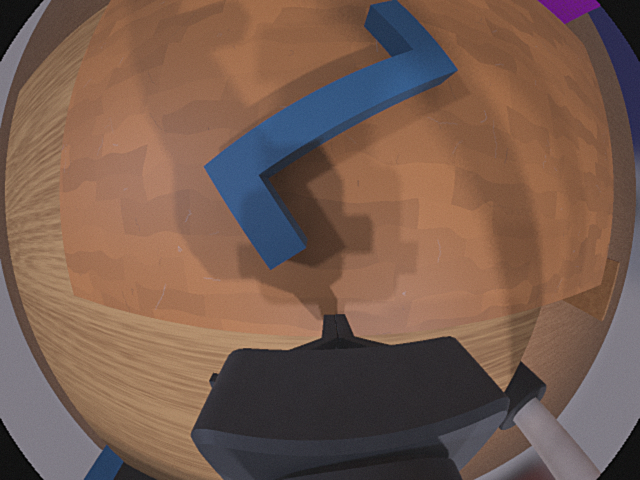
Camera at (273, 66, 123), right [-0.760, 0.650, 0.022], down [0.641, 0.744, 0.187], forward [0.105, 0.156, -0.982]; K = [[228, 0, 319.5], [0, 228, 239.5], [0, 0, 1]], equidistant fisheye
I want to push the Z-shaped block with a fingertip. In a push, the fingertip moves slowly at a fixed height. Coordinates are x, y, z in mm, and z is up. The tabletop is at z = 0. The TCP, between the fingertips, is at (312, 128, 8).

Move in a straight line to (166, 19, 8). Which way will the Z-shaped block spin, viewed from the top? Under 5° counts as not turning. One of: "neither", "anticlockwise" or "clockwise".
anticlockwise

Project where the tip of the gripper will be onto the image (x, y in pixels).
(398, 36)

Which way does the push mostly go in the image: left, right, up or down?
up

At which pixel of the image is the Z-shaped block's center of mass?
(341, 106)

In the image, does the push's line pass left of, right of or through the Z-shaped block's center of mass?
Right of it
